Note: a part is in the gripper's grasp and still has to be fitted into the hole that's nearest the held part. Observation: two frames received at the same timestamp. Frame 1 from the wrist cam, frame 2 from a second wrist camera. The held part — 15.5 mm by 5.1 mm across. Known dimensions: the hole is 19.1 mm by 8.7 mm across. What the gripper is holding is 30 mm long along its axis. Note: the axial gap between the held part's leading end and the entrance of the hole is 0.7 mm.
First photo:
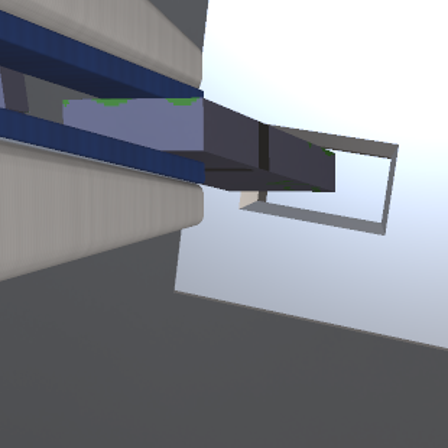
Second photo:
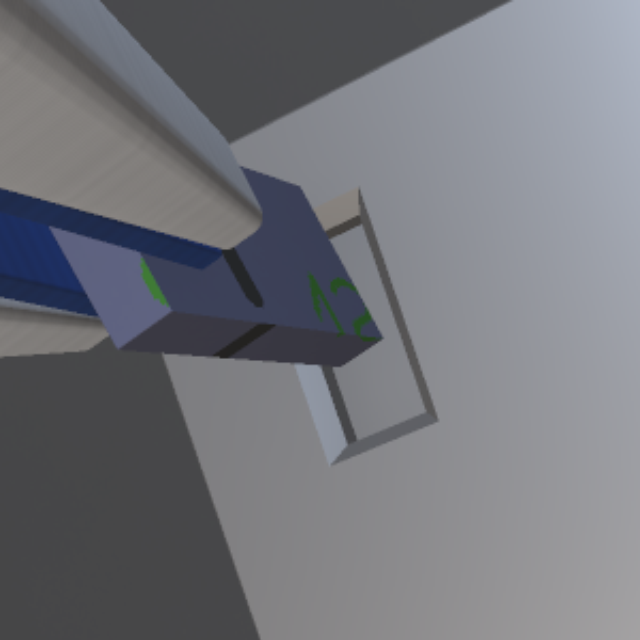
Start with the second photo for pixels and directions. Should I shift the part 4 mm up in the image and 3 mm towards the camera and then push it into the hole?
No. That move goes the wrong way. Tilt the part's rear end 3° up in the image and 3° away from the camera, pivoting on its tip. Turn it 9° clockwise, as seen from its rear end. Move the part 4 mm down in the image and 3 mm towards the camera. Then push it straight in.
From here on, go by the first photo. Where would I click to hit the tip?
(281, 172)
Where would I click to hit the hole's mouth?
(316, 177)
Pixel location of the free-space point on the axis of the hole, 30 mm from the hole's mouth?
(158, 129)
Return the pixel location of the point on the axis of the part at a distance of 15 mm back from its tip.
(218, 152)
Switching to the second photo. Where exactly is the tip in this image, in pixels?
(320, 277)
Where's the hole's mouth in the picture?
(343, 328)
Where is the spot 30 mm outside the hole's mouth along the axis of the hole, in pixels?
(106, 266)
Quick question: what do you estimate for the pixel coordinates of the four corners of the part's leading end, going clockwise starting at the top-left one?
(258, 216), (300, 186), (384, 338), (341, 367)
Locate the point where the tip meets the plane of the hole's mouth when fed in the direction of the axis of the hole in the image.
(325, 278)
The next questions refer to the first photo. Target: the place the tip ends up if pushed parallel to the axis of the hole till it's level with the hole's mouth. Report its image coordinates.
(284, 173)
